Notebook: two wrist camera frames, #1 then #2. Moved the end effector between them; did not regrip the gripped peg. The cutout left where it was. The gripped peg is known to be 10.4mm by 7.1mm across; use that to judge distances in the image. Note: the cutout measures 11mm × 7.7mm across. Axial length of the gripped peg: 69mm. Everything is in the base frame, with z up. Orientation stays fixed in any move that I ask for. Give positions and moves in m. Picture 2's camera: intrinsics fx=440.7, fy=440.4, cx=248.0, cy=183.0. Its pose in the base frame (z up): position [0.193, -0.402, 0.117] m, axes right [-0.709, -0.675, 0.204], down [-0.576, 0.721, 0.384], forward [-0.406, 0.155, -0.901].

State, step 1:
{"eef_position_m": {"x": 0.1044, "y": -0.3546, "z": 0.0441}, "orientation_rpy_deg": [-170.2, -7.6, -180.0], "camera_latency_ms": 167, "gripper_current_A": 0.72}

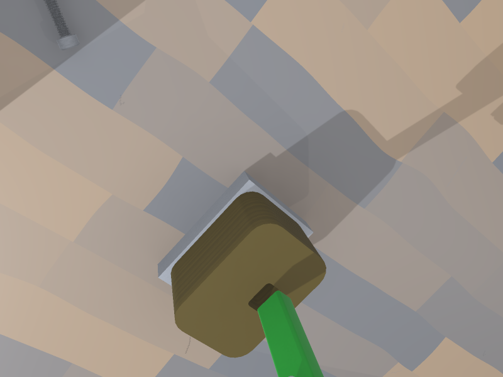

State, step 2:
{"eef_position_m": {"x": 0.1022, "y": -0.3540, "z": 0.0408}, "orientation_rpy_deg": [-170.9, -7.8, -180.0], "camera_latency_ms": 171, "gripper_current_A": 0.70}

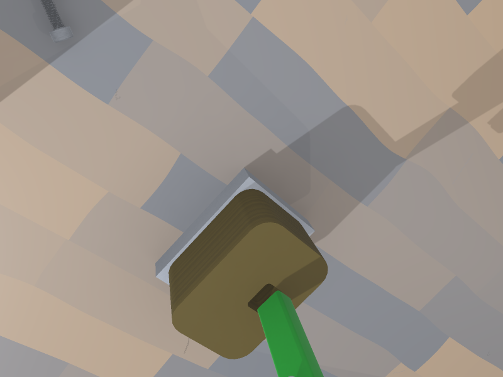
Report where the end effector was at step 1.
{"x": 0.1044, "y": -0.3546, "z": 0.0441}

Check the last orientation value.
[-170.9, -7.8, -180.0]

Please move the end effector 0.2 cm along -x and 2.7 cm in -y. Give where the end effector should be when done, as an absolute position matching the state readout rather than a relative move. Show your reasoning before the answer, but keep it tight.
Now at {"x": 0.1022, "y": -0.3540, "z": 0.0408}
Move by {"x": -0.0020, "y": -0.0270, "z": 0.0000}
x: 0.1022 - 0.0020 = 0.1002
y: -0.3540 - 0.0270 = -0.3810
z: 0.0408 + 0.0000 = 0.0408
Final answer: {"x": 0.1002, "y": -0.3810, "z": 0.0408}

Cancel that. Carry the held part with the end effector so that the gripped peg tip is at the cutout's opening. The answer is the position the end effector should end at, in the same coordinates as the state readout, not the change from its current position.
{"x": 0.1043, "y": -0.3527, "z": 0.0379}
